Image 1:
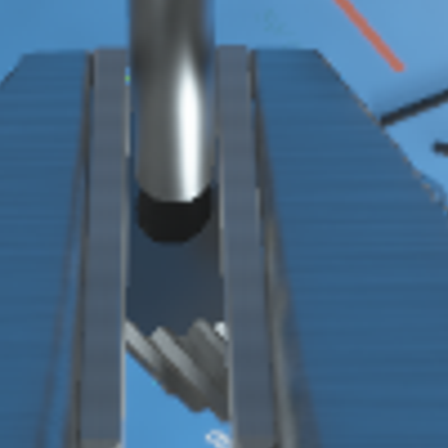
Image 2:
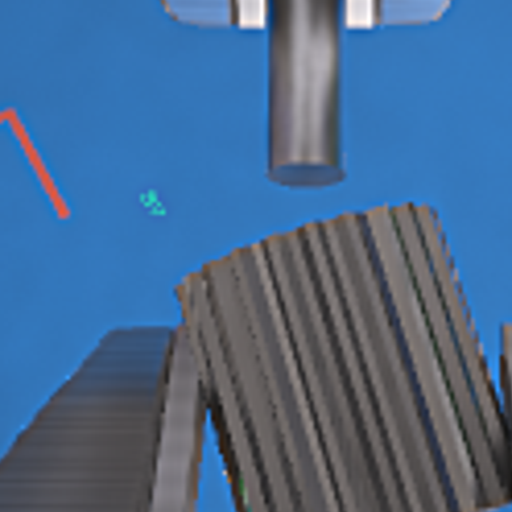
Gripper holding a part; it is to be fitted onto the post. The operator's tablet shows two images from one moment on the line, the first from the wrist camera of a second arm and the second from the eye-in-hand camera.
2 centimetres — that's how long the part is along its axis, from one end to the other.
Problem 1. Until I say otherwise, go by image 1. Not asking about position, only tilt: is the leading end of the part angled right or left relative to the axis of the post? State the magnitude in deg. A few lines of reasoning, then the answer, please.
Leading end at (174, 204)
10 mm back along its center line: (213, 255)
If it were straight, that would be at (175, 271)
The difference has a component of 38.3 px right
At about 13.21 px/mm, that's 38.3 / 13.21 = 2.9 mm
Its back end leans asin(2.9 / 10) = 17° that way, so its leading end points left
Answer: 17° left
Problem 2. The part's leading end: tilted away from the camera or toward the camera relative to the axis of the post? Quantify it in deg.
6° toward
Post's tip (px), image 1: (173, 165)
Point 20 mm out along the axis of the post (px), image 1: (176, 299)
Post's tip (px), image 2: (306, 175)
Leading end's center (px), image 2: (305, 251)
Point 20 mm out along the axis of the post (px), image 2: (306, 468)
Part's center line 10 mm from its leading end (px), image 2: (349, 394)
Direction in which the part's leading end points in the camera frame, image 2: [-0.28, -0.89, 0.37]
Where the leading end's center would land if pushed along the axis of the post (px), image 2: (305, 175)
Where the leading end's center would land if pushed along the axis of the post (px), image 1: (173, 165)
